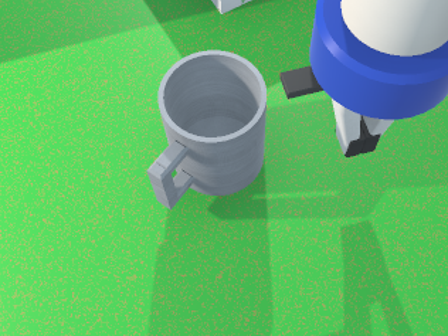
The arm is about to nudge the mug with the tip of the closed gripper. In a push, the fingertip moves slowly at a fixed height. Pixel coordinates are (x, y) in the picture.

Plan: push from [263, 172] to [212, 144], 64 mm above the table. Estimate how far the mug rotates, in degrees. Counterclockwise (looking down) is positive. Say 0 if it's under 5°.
-21

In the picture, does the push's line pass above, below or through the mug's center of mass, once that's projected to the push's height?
Below it

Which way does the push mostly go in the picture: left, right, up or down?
left
